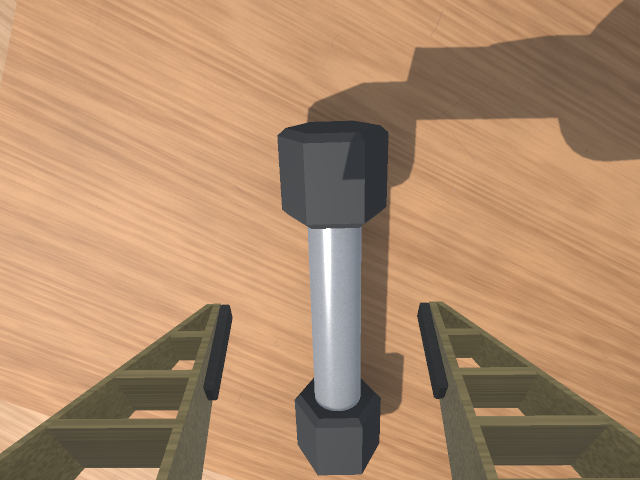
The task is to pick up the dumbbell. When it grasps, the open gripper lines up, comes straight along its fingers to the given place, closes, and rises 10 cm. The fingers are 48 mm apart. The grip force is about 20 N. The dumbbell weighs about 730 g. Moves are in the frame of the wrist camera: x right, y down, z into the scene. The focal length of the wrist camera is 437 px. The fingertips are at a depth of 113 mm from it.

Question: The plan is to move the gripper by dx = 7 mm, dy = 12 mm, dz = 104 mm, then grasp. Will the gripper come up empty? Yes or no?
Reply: No

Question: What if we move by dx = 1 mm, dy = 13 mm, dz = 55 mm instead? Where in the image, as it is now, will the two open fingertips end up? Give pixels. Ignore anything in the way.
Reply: (263, 321) and (388, 320)
